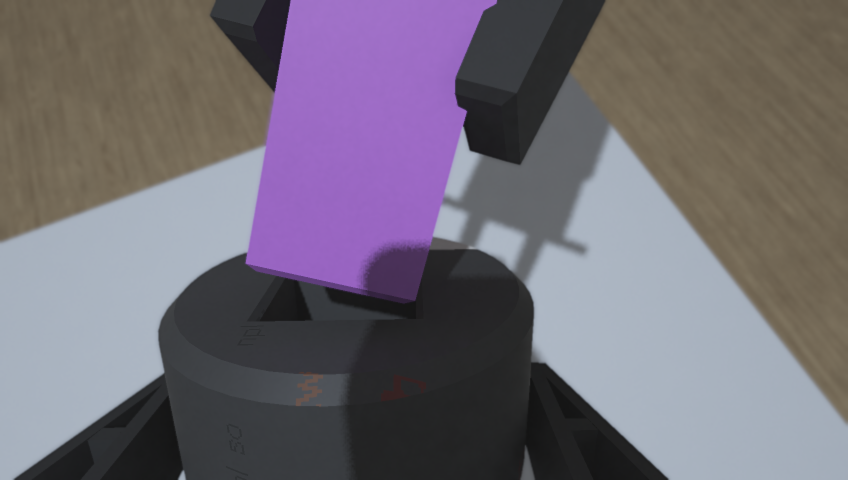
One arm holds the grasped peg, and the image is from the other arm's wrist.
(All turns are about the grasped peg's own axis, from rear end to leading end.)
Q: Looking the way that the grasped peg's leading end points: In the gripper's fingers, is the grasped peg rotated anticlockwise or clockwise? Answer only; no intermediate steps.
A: Anticlockwise
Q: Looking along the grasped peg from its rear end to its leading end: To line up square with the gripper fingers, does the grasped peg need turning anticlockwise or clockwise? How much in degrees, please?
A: 24° clockwise
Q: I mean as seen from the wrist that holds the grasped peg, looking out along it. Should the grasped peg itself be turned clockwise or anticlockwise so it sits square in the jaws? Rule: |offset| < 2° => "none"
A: Clockwise
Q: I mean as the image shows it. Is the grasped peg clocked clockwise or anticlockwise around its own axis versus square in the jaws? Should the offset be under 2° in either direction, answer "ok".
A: Anticlockwise
